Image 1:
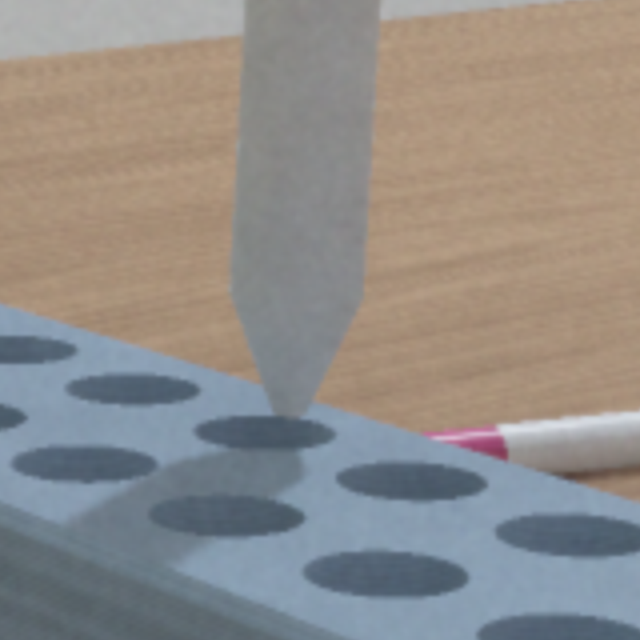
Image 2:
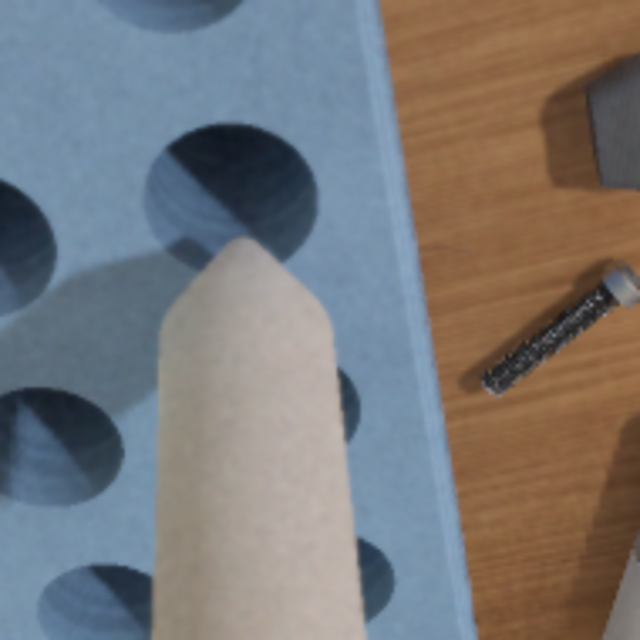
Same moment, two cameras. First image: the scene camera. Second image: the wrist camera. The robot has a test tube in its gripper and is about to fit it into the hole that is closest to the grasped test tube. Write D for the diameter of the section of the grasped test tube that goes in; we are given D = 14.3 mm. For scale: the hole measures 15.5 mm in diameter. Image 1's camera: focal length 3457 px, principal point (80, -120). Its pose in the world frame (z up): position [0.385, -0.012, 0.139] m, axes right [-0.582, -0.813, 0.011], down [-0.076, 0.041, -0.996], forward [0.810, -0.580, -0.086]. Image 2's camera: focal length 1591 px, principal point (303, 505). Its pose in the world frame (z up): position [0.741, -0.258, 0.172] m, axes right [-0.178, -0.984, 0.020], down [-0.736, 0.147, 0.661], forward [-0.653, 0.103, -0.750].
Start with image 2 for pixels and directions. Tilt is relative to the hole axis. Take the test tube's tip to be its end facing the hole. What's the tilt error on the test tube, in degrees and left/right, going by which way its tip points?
1.8° left
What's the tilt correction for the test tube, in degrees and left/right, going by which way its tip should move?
1.8° right
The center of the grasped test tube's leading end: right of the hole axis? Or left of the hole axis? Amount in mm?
Right, 1.1 mm
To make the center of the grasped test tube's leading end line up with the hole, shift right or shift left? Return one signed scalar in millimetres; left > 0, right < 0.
1.1
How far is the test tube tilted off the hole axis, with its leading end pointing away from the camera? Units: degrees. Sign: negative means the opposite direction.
-1.5
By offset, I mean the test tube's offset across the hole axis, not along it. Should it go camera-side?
Yes.
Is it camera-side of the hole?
No.
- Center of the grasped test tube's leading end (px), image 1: (289, 413)
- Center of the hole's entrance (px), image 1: (264, 432)
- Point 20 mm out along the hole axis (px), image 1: (267, 249)
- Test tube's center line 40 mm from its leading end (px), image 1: (310, 42)
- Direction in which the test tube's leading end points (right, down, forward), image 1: [-0.05, 0.99, 0.10]
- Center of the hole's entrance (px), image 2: (231, 202)
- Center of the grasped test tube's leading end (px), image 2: (242, 254)
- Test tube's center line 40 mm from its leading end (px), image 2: (256, 577)
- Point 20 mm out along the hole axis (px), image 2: (227, 334)
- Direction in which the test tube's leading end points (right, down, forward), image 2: [-0.05, -0.68, 0.73]
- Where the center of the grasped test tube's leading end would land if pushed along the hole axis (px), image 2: (243, 237)
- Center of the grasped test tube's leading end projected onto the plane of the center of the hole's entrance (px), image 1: (288, 439)
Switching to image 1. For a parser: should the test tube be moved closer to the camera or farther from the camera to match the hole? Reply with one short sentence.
It should be moved farther from the camera.
